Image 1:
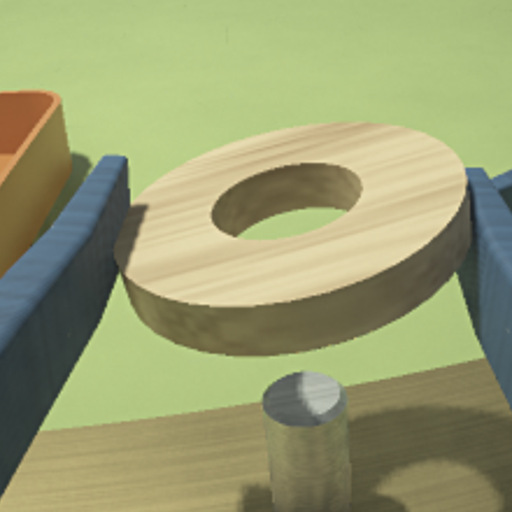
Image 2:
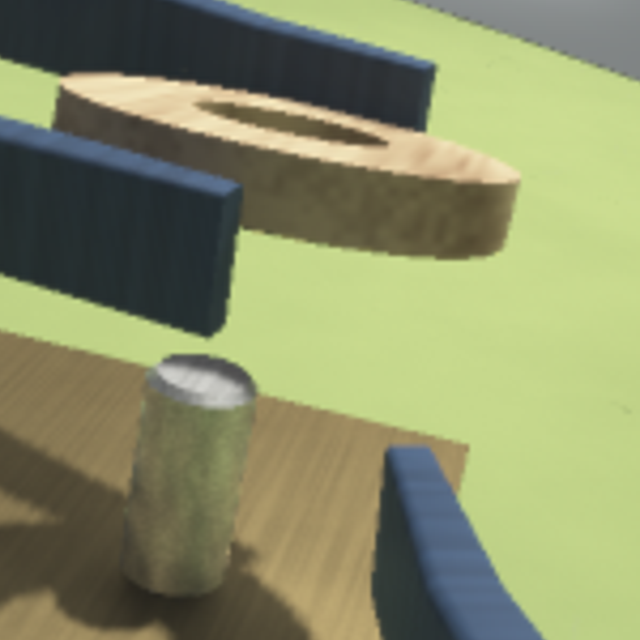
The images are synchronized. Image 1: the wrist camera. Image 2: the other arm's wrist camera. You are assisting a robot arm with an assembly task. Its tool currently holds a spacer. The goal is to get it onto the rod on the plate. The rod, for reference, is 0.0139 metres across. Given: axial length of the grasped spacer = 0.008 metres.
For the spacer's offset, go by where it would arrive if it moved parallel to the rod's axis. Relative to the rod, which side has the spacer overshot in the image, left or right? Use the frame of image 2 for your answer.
Right
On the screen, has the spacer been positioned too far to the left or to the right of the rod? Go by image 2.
It has been positioned too far to the right.
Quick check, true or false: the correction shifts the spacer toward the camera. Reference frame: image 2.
False
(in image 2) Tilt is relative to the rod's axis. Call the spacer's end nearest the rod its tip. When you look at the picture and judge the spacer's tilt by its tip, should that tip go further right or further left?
The tip should go further right.
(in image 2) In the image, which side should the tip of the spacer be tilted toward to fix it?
Right
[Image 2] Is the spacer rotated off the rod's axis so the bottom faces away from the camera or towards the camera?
Towards
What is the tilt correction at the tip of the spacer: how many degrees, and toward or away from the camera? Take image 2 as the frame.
8° away from the camera
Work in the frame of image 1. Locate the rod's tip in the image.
[304, 393]
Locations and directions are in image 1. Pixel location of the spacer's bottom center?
[297, 246]
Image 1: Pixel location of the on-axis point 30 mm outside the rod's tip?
[293, 233]
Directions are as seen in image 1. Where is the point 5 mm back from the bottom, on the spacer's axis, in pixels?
[290, 218]
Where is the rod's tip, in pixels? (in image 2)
[203, 373]
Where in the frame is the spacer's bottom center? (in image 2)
[276, 194]
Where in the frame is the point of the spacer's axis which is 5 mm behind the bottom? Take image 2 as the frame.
[285, 151]
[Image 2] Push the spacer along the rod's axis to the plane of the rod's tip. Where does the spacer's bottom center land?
[243, 388]
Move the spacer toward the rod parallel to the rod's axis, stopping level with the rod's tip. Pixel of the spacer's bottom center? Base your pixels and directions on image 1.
[305, 371]
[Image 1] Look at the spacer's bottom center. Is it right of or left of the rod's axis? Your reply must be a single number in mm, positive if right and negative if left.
0.5
